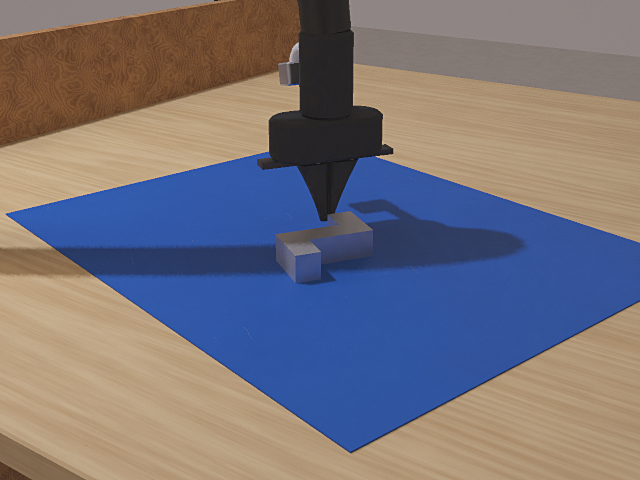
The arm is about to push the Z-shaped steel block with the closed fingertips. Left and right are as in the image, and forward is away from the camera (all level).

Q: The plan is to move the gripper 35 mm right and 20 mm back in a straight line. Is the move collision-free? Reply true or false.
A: false
